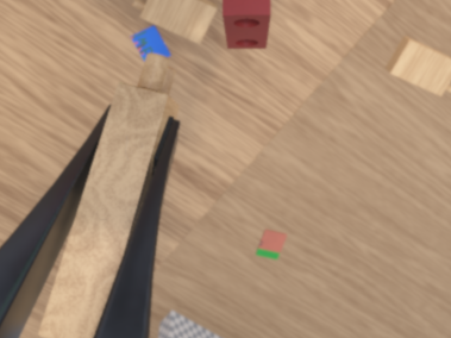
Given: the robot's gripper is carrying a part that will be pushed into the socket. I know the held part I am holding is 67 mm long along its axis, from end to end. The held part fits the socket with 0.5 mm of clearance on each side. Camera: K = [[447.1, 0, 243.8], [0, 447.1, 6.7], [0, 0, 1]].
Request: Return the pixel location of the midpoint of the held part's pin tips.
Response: (162, 61)
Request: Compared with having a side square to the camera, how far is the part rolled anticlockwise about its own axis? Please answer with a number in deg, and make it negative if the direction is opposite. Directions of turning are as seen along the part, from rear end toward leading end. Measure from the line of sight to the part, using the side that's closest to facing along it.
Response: 9
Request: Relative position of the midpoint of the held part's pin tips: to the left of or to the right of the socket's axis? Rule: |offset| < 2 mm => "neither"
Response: left
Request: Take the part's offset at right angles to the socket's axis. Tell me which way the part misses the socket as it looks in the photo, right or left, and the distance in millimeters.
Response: Left, 25.1 millimeters
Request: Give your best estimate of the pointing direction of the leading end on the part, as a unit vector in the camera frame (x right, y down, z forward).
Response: [0.23, -0.93, 0.30]
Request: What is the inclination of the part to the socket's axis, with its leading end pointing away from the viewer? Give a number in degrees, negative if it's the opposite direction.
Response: -5
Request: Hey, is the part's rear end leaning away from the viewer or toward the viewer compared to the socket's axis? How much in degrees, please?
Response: 5° away
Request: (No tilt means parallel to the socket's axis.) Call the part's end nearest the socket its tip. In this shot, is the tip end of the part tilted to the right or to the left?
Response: It's tilted to the right.
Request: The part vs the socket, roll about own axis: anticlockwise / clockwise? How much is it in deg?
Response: 4° clockwise
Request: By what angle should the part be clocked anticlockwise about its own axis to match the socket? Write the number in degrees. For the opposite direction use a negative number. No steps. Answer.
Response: 4
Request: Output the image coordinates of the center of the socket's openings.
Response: (246, 33)
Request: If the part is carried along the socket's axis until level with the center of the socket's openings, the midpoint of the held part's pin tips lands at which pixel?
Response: (164, 35)
